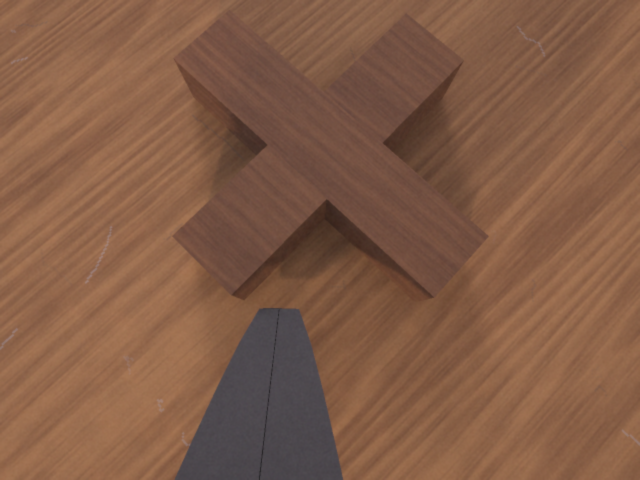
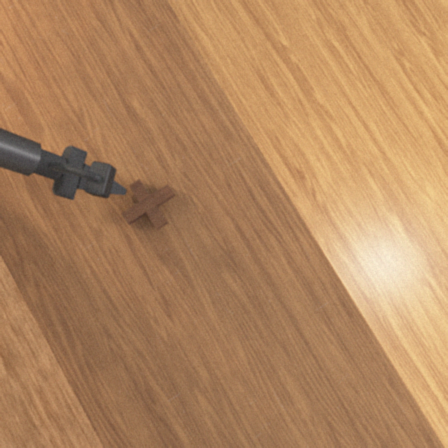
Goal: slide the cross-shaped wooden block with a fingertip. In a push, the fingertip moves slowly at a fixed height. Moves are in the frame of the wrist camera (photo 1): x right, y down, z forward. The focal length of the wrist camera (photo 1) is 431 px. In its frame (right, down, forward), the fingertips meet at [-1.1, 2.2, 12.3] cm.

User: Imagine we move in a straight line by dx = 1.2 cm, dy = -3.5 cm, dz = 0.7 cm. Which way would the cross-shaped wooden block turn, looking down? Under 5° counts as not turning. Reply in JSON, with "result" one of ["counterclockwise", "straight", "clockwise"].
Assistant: {"result": "straight"}
